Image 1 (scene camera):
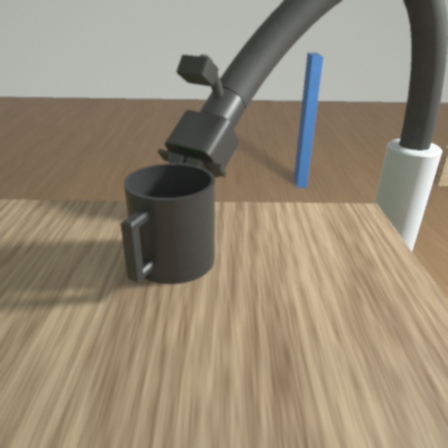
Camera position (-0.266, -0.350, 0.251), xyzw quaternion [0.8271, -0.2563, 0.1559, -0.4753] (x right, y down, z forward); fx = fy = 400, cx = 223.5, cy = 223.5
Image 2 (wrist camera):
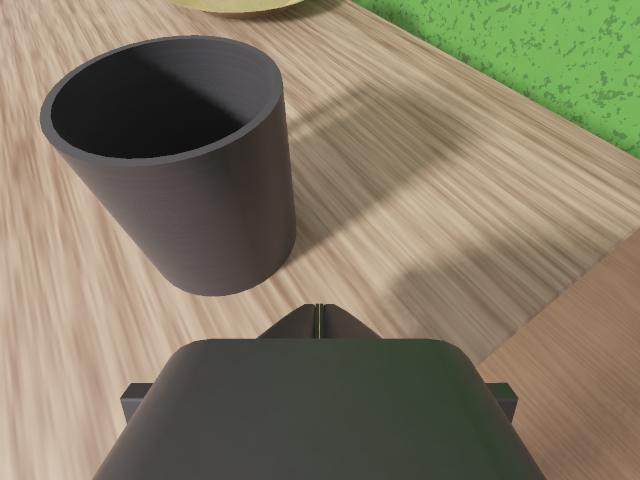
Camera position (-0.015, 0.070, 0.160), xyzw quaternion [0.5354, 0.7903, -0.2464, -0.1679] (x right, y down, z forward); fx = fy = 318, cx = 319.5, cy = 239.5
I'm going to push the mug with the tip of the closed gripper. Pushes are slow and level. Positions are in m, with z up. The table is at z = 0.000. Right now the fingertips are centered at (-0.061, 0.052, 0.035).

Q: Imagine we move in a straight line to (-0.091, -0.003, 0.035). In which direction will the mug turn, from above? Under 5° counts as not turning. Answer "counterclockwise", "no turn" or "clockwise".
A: no turn

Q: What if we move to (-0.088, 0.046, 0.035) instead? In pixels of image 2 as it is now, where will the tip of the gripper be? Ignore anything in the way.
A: (329, 257)
